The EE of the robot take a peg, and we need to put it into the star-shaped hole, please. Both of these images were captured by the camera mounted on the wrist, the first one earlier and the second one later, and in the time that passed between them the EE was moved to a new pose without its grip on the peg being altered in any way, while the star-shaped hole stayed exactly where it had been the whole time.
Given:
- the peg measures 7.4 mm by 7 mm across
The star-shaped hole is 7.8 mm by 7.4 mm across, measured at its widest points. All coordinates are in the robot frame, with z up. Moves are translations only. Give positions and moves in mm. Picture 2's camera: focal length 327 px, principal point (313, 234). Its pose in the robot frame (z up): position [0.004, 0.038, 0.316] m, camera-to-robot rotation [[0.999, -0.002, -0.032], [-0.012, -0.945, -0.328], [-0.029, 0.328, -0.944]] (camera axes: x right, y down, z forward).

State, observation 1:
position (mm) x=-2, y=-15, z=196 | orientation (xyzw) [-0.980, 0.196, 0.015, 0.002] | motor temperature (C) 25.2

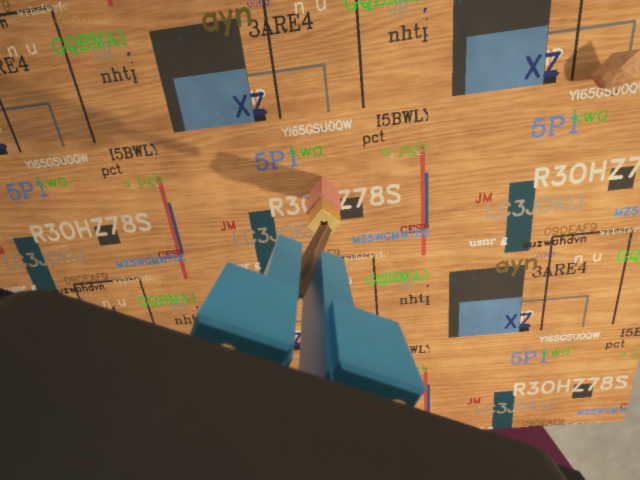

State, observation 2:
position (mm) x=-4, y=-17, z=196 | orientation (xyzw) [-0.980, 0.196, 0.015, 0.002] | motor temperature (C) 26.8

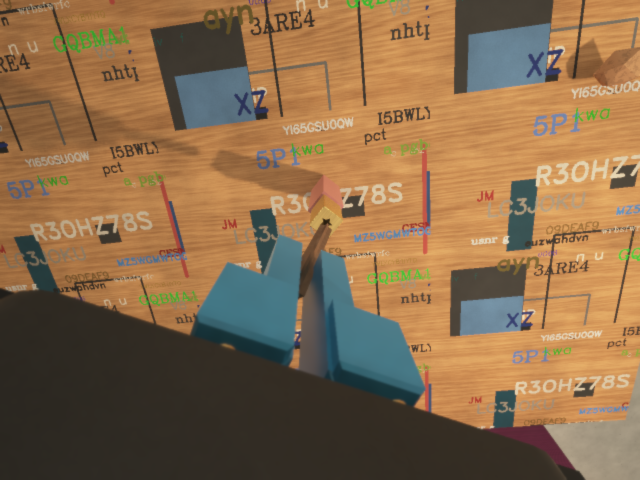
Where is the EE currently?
x=-4, y=-17, z=196
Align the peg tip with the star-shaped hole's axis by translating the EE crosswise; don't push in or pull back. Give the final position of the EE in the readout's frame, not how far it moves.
x=-3, y=-21, z=196
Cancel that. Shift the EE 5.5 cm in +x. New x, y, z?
x=51, y=-17, z=196
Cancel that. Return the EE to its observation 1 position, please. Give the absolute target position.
x=-2, y=-15, z=196
